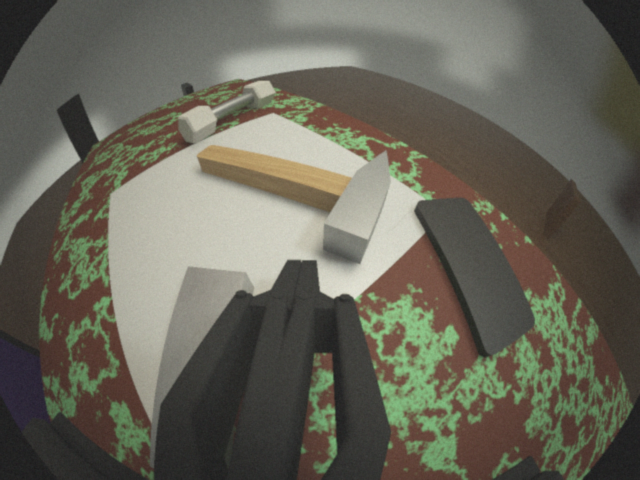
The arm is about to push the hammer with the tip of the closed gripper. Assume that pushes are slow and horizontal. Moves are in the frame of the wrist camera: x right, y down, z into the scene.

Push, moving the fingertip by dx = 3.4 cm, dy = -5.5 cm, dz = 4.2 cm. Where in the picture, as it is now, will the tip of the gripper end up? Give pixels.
(348, 199)

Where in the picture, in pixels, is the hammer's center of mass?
(353, 199)

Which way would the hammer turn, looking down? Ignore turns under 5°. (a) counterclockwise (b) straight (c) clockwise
b

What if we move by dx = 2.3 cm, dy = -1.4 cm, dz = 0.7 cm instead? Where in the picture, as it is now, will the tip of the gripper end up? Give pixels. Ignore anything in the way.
(339, 254)

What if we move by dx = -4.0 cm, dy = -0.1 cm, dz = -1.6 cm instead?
(229, 278)

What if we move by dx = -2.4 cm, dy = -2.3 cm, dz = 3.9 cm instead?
(275, 240)

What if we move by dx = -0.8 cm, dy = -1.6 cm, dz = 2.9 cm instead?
(293, 249)

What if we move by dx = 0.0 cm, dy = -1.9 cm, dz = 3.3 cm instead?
(305, 244)

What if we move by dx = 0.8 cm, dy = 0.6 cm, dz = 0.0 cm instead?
(315, 287)
